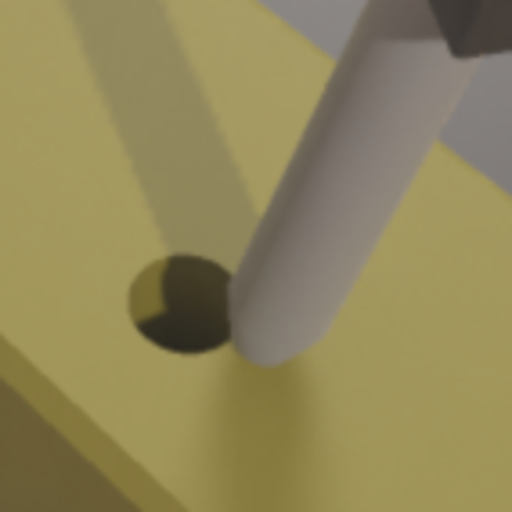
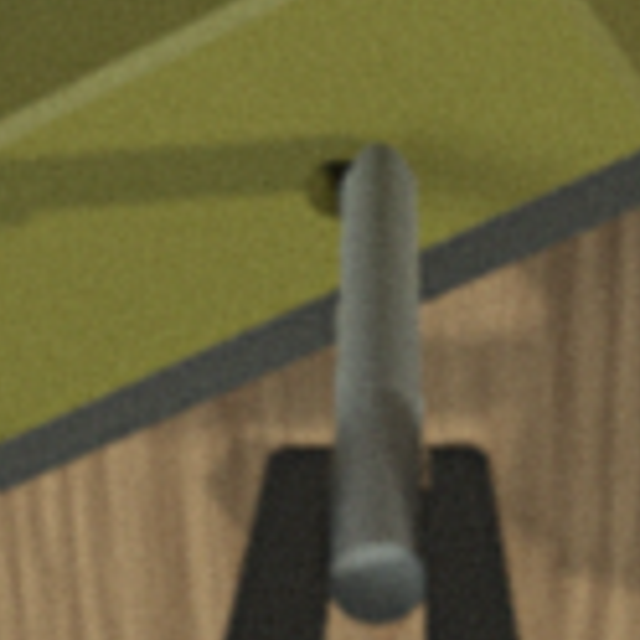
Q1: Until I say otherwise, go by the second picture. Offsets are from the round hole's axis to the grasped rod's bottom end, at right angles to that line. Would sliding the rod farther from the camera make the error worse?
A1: No
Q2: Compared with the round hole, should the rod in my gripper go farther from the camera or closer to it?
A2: It should go farther from the camera.
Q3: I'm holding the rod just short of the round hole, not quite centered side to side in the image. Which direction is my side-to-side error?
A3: Rightward.
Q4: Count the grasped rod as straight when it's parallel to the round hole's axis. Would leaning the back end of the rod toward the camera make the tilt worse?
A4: Yes
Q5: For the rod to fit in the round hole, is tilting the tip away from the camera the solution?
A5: No
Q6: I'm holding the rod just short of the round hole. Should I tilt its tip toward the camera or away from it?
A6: Toward the camera.
